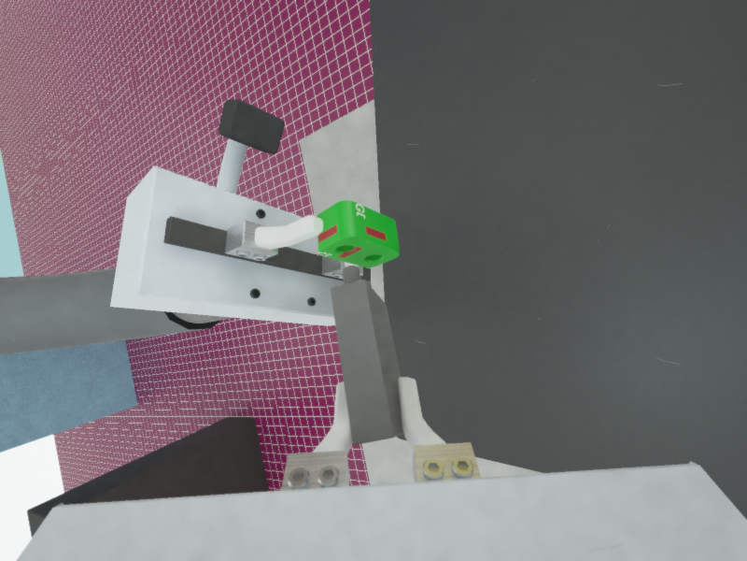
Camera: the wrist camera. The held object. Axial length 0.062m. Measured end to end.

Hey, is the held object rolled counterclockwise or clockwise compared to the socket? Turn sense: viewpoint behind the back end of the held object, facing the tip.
clockwise
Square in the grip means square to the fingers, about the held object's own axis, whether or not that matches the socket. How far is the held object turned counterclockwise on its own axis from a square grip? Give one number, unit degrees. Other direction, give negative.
14.4
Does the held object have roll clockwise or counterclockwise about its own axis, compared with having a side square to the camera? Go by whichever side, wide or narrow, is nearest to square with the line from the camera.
counterclockwise
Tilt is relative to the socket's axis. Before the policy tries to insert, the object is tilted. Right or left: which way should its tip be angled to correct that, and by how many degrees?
Right, 4.1 degrees
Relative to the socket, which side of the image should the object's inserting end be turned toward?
Right
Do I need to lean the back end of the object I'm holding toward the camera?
No.
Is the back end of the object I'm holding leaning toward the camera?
Yes.
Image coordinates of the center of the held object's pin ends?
(357, 275)
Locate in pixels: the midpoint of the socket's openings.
(360, 254)
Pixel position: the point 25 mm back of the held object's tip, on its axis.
(367, 334)
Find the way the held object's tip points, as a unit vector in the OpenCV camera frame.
[-0.18, -0.92, 0.36]
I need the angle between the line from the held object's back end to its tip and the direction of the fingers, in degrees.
38.0
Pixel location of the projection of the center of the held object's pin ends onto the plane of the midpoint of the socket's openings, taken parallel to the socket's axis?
(354, 252)
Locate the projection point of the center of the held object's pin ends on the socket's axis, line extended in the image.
(362, 277)
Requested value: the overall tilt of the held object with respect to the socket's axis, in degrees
5.6
